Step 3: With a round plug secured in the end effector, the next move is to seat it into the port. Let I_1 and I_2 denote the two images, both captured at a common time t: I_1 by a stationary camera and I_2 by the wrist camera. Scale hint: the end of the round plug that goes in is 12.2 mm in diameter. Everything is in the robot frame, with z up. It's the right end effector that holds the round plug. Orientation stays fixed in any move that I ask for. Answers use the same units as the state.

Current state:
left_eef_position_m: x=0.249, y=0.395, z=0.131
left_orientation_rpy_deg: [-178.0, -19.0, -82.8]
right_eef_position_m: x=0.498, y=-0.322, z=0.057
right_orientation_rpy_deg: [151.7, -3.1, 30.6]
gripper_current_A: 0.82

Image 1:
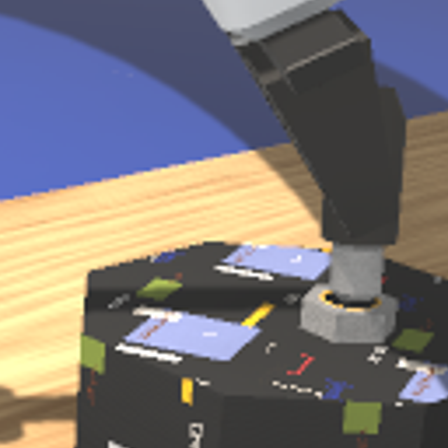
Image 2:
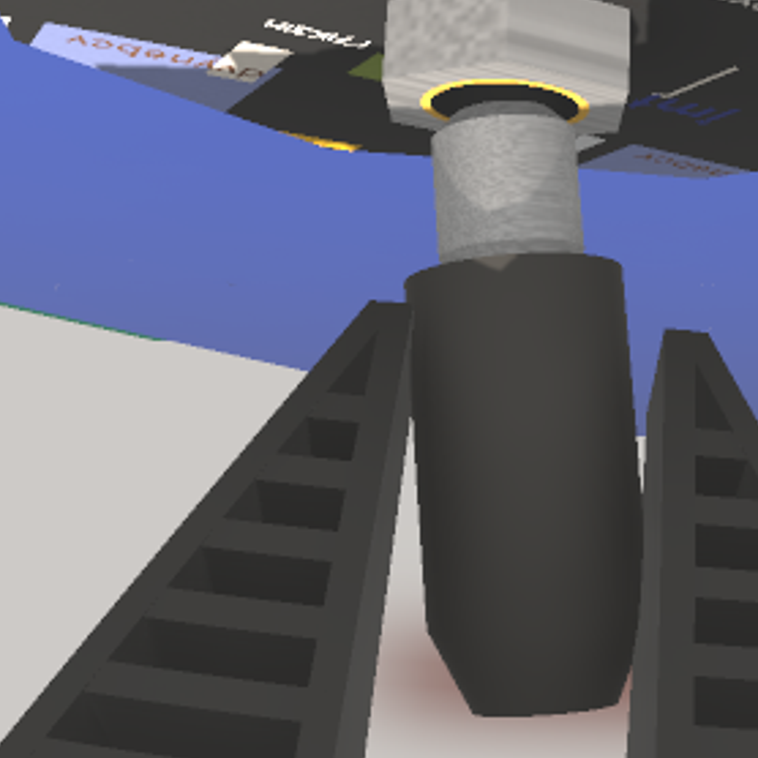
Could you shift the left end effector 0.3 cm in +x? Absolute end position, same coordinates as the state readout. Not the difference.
x=0.252, y=0.395, z=0.131
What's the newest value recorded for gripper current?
0.82 A
